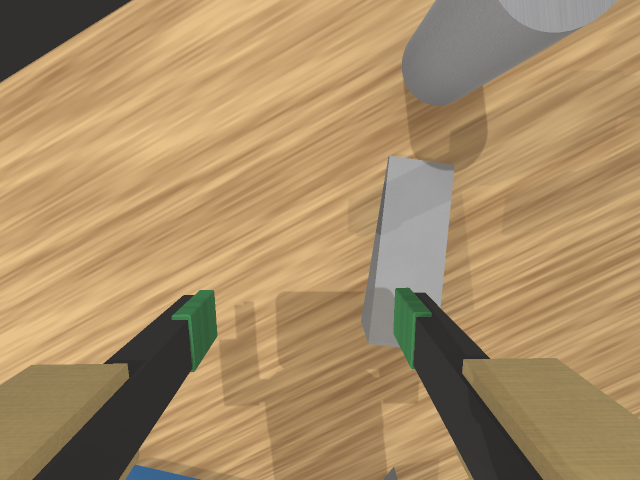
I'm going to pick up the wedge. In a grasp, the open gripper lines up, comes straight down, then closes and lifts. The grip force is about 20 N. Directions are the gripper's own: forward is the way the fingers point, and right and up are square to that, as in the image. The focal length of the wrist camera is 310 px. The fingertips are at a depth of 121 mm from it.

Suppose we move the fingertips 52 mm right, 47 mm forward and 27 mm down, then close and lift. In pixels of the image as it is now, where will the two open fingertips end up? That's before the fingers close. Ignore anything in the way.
[340, 323] and [463, 321]

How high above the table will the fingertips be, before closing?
14 mm

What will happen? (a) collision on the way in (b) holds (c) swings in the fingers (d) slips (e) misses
b

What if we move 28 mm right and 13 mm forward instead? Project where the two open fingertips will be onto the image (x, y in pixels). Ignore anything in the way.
[290, 300] and [450, 298]

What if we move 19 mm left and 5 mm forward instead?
[173, 309] and [345, 307]
